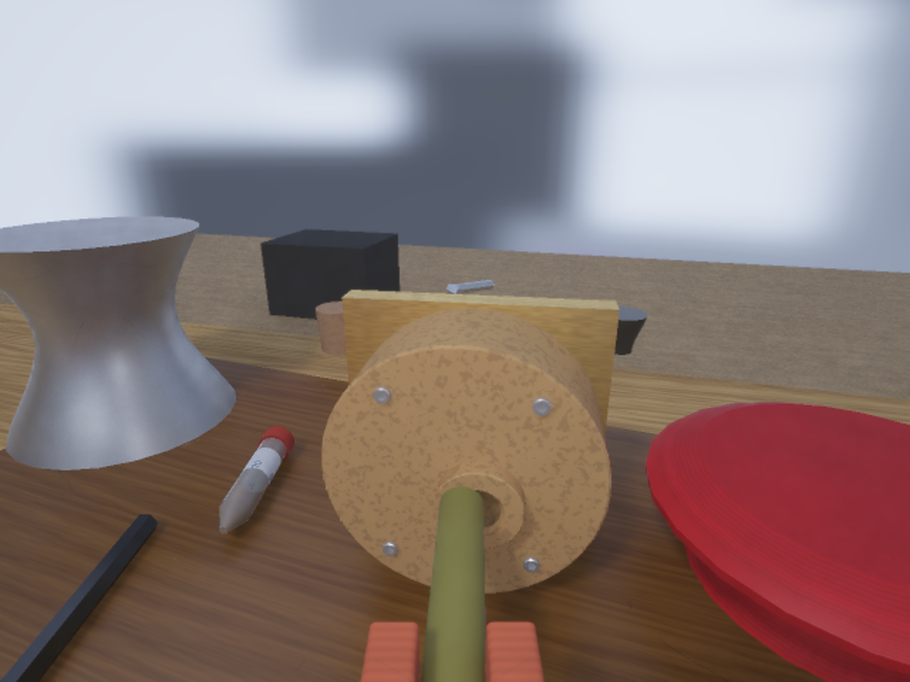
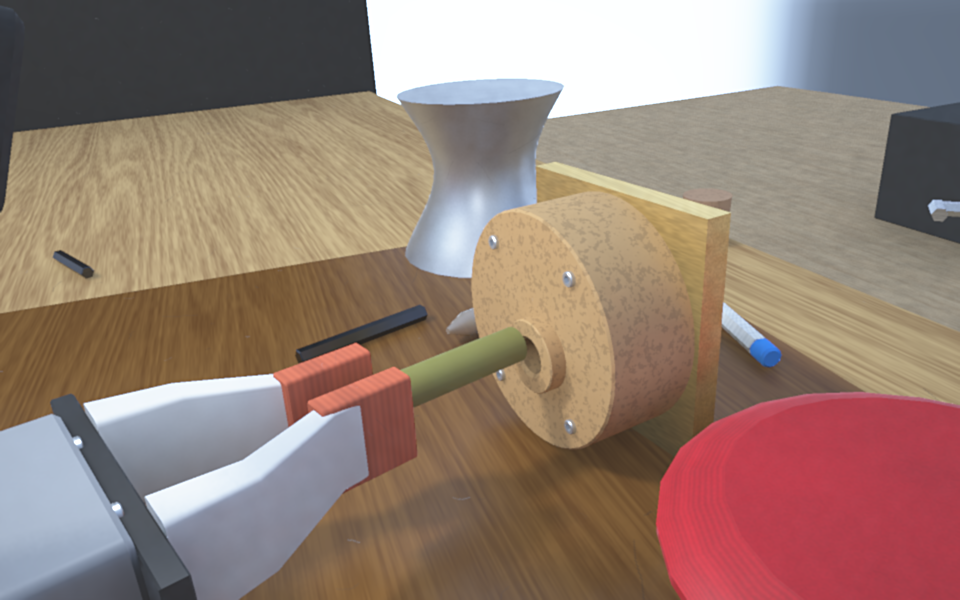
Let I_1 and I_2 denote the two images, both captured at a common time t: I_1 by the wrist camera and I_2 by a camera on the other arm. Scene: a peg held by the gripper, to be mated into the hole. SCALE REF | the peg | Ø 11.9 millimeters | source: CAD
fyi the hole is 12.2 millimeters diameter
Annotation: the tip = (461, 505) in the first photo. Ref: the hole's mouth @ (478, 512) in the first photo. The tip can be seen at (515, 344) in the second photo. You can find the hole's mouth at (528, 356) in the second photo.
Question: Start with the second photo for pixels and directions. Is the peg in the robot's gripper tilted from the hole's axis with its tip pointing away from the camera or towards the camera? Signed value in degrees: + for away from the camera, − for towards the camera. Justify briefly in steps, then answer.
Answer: Tip at (515, 344)
30 mm back along its center line: (439, 375)
If it were straight, that would be at (434, 370)
The difference has a component of 3.3 px towards the camera
At about 1.21 px/mm, that's 3.3 / 1.21 = 2.7 mm
Its back end leans asin(2.7 / 30) = 5° that way, so its tip points away from the camera
=> +5
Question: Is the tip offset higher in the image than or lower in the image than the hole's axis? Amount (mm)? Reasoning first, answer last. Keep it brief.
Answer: Tip at (515, 344), hole at (528, 356)
Gap along the axis ≈ 2.2 mm
Pushed straight in, it lands at (520, 342)
Its miss has a component of 16.5 px up in the image
Scale that way ≈ 3.06 px/mm
Offset = 16.5 / 3.06 = 5.4 mm
=> higher, 5.4 mm
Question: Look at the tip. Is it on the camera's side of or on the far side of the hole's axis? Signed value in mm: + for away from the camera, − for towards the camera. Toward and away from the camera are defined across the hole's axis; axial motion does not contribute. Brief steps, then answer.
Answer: The second photo: tip at (515, 344), hole at (528, 356)
The first photo: tip at (461, 505), hole at (478, 512)
Let g be the gap along the axis, d the offset away from the second photo's camera, and s the offset downward in the second photo
s ≈ -5.4 mm
In the second photo it looks 2.7 mm out along the axis: 0.88 g + 0.48 d + 0.01 s = 2.7
In the first photo it looks -4.7 mm across the axis (right is positive): -0.78 d + 0.63 s = -4.7
Solving: g = 2.2 mm, d = 1.7 mm
=> +1.7
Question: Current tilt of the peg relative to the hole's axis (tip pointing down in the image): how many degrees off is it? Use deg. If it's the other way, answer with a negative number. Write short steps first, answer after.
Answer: Tip at (515, 344)
30 mm back along its center line: (439, 375)
If it were straight, that would be at (434, 370)
The difference has a component of 6.1 px down in the image
At about 3.26 px/mm, that's 6.1 / 3.26 = 1.9 mm
Its back end leans asin(1.9 / 30) = 4° that way, so its tip points up in the image
=> -4
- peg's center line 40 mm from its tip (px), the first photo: (455, 632)
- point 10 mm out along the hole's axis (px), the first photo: (474, 537)
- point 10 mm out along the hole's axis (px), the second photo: (502, 365)
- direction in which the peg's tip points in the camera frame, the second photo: [0.80, -0.29, 0.53]
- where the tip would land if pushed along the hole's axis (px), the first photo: (462, 499)
